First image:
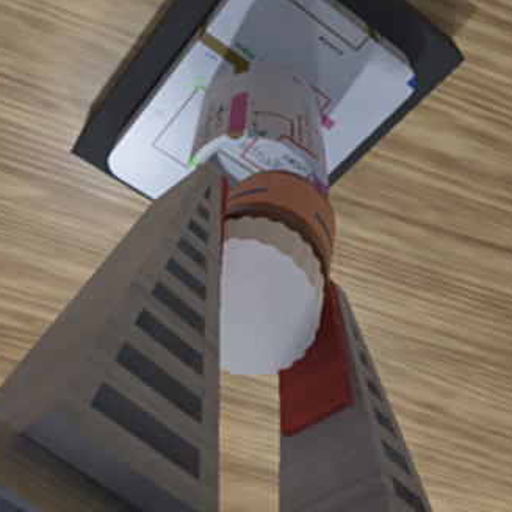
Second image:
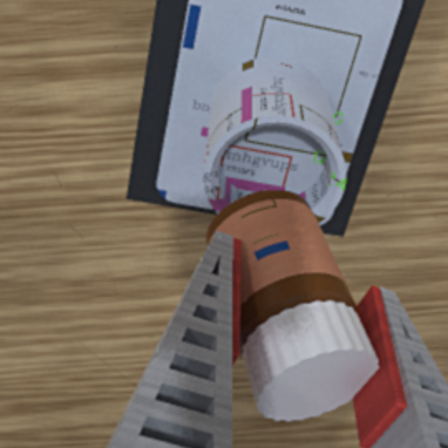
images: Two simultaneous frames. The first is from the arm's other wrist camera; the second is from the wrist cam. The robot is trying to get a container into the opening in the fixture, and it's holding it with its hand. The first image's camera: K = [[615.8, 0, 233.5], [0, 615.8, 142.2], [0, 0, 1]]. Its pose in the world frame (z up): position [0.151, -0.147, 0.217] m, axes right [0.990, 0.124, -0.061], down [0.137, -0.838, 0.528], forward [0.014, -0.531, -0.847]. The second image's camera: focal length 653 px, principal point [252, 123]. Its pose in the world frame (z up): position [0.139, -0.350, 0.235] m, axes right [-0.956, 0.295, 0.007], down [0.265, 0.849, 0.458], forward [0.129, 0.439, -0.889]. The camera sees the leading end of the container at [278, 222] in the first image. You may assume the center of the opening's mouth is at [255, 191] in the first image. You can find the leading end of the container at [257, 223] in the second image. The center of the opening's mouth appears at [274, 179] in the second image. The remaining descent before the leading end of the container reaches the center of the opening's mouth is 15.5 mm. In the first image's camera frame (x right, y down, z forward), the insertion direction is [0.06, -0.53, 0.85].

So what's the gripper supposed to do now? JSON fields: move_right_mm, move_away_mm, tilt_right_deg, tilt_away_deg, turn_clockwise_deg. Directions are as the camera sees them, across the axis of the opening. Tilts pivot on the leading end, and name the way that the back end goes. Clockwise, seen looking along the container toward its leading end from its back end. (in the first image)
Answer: {"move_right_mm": -6.4, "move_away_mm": 1.8, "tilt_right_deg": 8, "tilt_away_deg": 19, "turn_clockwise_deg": 0}
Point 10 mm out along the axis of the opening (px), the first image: [254, 213]
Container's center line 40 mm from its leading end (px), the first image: [251, 290]
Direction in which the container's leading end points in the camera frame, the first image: [0.21, -0.22, 0.95]
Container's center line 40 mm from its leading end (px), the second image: [307, 355]
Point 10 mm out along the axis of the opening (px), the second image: [276, 198]
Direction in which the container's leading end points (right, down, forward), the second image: [-0.27, -0.63, 0.73]
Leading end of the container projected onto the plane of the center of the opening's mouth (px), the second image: [257, 192]
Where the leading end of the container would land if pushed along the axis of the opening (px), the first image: [278, 187]
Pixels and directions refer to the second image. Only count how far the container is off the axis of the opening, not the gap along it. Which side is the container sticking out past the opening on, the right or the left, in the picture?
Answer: left
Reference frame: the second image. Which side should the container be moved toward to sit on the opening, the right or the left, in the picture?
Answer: right
